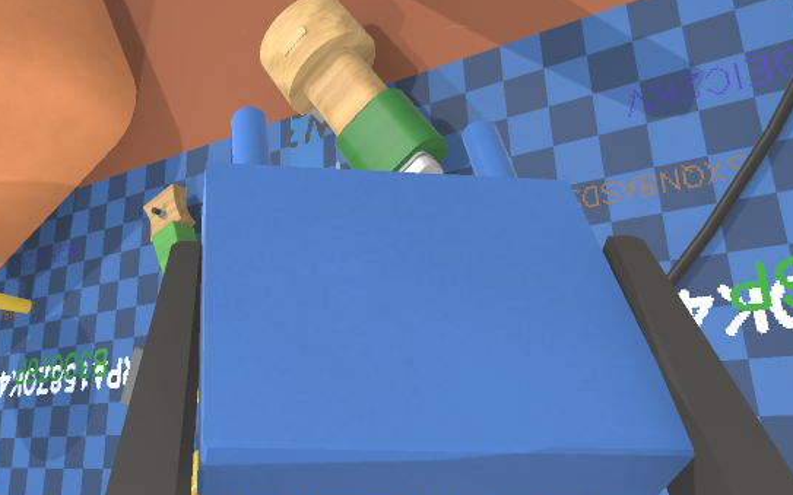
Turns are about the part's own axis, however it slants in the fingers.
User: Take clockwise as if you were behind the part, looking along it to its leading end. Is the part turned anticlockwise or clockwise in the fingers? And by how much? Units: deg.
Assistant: 7.8° clockwise
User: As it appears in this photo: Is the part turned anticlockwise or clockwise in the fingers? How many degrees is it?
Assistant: 7.8° clockwise
